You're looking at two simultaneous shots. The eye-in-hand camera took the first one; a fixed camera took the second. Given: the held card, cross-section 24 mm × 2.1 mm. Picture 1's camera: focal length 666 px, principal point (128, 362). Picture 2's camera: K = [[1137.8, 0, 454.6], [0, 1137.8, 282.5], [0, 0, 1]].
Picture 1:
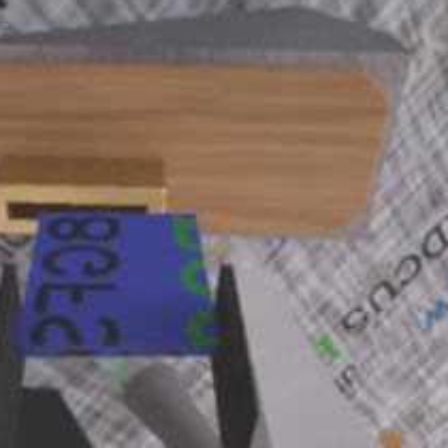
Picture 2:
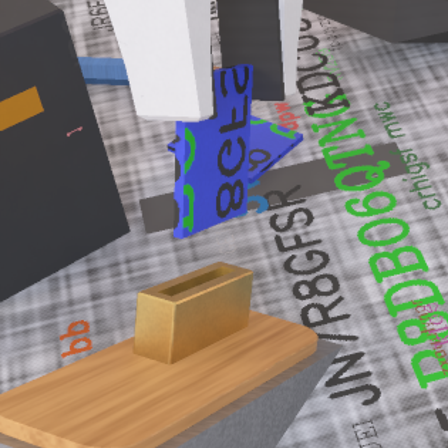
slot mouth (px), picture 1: (76, 212)
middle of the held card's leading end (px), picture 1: (117, 219)
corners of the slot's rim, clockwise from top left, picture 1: (5, 201), (147, 205), (147, 223), (7, 219)
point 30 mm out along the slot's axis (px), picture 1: (56, 305)
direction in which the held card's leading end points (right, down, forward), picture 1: [-0.01, -0.65, 0.76]
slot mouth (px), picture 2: (198, 280)
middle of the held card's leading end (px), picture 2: (211, 224)
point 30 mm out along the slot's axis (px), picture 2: (210, 147)
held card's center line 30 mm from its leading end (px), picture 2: (216, 80)
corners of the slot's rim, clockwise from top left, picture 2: (157, 292), (223, 266), (236, 270), (171, 296)
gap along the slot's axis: 16.1 mm
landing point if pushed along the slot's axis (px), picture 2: (204, 297)
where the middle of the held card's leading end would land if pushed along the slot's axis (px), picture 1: (122, 176)
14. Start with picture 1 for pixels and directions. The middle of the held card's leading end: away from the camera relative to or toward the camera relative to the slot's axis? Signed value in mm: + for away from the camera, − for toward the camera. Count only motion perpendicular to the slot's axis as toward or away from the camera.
-8.4
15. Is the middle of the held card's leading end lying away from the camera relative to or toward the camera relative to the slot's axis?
toward
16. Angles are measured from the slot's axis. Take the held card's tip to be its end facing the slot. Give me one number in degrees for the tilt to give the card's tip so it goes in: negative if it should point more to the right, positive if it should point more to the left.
-3.3°
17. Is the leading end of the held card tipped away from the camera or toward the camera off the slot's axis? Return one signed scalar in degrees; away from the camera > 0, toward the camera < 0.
-1.4
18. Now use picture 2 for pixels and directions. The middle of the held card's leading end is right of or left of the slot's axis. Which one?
right
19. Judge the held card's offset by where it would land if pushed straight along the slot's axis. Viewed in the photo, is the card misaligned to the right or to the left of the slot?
Right
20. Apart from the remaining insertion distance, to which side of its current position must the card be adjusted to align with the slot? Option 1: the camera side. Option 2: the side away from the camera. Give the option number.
2
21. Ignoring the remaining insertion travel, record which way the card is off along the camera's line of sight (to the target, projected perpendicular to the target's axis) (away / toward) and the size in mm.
Toward, 10.7 mm
